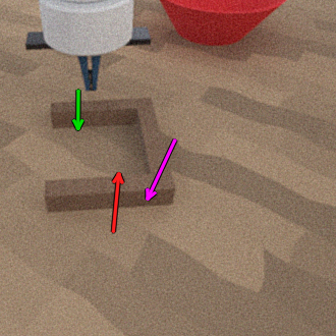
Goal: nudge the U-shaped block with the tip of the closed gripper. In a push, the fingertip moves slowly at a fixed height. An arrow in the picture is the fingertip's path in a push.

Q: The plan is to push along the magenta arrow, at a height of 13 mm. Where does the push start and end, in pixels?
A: From (174, 140) to (147, 198)

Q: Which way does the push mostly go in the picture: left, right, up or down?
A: down

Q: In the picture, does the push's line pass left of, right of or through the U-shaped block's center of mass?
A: Right of it

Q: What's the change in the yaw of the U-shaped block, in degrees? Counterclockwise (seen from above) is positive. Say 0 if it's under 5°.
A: -14
